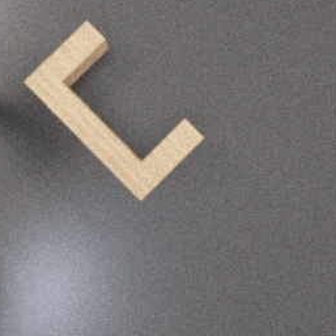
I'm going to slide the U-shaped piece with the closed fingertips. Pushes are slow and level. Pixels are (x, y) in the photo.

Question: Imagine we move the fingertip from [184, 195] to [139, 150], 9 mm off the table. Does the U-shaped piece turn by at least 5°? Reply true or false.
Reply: false
